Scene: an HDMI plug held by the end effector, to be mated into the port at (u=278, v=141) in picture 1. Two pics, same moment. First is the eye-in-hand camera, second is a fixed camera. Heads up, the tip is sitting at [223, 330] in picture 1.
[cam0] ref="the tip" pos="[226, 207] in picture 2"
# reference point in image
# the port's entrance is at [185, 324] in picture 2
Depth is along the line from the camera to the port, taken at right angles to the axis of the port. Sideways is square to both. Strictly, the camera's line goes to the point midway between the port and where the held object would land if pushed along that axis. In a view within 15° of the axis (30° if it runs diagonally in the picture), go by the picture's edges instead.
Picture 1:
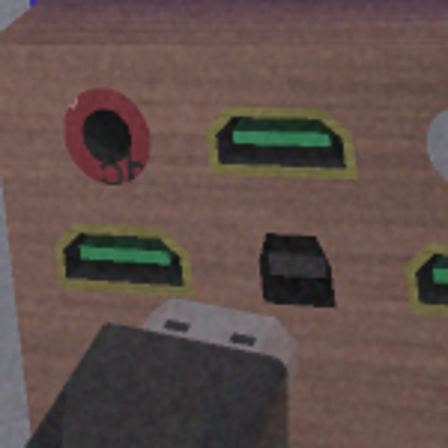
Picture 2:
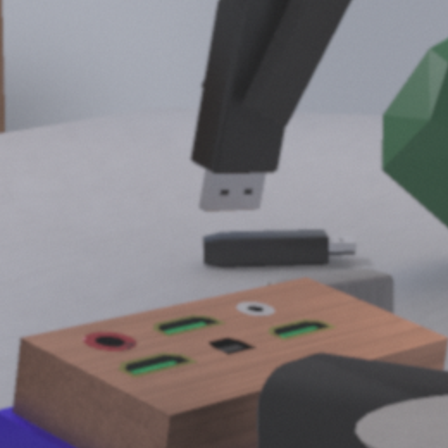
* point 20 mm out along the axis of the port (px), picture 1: [217, 233]
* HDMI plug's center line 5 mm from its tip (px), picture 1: [207, 363]
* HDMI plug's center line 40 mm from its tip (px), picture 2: [259, 24]
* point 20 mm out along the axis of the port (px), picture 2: [197, 236]
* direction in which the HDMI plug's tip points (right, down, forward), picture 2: [-0.20, 0.96, 0.19]
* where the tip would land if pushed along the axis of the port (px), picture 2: [210, 329]
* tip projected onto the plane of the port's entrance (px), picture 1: [307, 188]

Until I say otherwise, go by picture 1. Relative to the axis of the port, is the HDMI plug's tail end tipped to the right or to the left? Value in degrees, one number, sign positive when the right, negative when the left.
2.4

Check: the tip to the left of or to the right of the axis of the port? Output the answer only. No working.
right

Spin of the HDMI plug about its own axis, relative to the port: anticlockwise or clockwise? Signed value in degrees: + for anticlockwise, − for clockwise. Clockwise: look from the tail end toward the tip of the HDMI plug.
-7.8

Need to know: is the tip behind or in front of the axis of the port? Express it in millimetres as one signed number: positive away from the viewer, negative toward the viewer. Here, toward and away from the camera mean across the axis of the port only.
2.2

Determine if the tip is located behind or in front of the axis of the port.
behind
